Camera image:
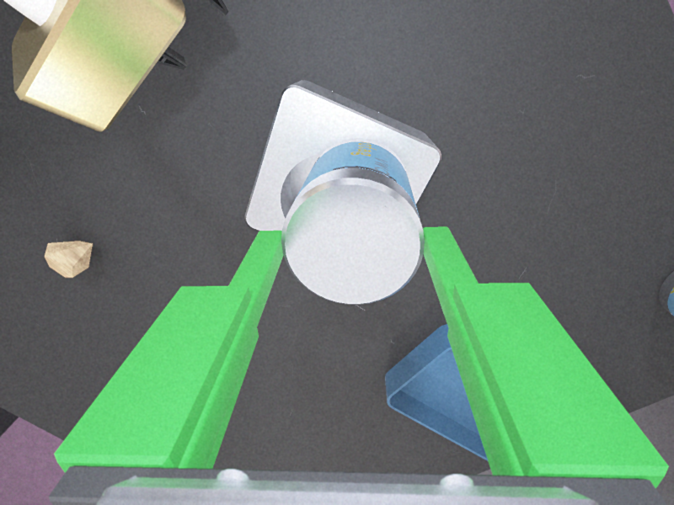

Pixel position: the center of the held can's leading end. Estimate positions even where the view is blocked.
[358, 188]
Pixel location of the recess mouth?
[329, 202]
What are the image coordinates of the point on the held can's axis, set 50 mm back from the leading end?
[354, 220]
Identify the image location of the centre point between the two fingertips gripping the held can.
[352, 237]
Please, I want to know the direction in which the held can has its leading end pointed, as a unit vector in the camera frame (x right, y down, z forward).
[0.09, -0.48, 0.87]
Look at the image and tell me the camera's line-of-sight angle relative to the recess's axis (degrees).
21 degrees
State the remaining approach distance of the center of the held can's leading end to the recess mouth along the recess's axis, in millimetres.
7.4 mm
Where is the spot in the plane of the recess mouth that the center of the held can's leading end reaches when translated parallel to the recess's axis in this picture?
[358, 184]
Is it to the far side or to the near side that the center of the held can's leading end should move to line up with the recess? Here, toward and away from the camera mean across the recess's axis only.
Far side
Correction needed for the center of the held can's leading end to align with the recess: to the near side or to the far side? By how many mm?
Far side, 14.3 mm
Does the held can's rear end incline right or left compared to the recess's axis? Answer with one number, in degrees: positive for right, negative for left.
-2
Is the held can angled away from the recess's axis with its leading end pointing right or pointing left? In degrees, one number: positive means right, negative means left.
2
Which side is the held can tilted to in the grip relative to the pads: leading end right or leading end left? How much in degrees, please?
Right, 2 degrees
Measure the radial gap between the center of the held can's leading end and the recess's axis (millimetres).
22.5 mm
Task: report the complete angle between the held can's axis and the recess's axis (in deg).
2 degrees
